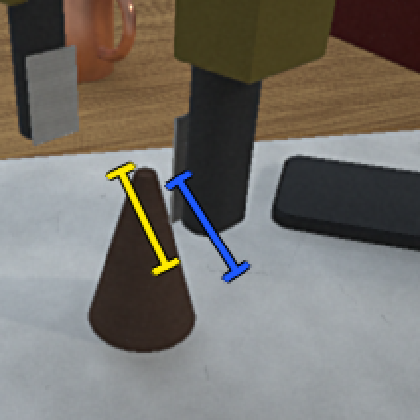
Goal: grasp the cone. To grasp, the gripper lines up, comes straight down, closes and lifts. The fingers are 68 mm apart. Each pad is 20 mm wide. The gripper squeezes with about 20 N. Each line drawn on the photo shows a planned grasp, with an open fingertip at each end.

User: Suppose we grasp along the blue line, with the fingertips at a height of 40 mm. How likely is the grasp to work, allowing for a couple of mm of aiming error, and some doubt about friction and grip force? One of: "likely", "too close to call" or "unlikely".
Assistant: unlikely
